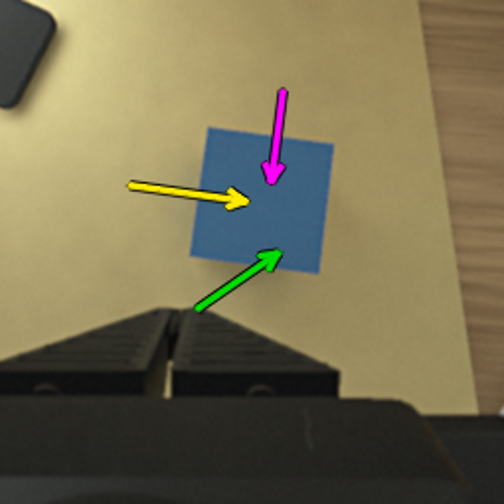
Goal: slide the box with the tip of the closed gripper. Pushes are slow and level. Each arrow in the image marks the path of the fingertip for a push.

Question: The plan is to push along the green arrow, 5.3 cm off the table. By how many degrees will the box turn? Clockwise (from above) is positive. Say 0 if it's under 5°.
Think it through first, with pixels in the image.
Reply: The push goes from [198, 308] to [277, 253].
In the image, it goes mostly right.
The center of mass is at [256, 205].
The push's line passes below the center of mass.
Pushing right, below the center of mass, turns it counterclockwise.
Answer: -16
